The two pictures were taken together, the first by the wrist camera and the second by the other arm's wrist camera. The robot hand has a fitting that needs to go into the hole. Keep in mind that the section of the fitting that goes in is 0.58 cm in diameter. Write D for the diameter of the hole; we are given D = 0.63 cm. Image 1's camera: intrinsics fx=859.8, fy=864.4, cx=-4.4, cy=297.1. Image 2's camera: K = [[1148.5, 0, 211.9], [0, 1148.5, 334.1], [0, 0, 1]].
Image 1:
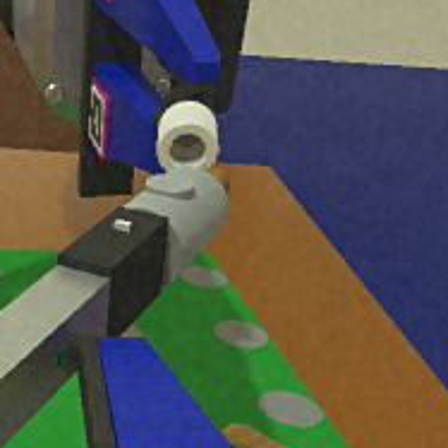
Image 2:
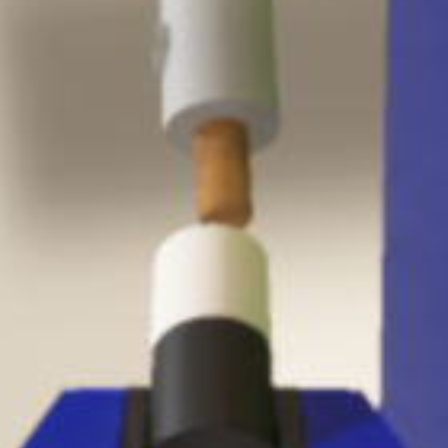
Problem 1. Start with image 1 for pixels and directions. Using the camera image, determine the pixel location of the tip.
(213, 183)
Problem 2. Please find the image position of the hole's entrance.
(187, 151)
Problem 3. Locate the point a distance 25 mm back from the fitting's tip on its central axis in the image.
(155, 236)
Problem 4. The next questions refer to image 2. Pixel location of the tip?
(225, 221)
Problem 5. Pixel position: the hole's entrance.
(212, 263)
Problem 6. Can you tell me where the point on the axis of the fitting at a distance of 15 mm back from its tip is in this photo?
(220, 98)
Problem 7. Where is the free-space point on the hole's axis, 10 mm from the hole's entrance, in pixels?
(212, 195)
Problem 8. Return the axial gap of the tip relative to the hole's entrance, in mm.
11
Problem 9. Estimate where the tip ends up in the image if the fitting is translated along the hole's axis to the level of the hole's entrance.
(226, 294)
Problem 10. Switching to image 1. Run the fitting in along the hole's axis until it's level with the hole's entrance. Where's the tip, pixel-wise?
(211, 160)
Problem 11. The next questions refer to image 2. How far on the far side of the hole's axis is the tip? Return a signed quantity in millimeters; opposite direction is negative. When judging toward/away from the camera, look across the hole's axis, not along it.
4
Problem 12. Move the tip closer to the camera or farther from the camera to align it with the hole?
Closer
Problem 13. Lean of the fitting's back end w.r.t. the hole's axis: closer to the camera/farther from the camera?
Closer
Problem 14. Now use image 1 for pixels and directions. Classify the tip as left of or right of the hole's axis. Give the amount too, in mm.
4 mm right
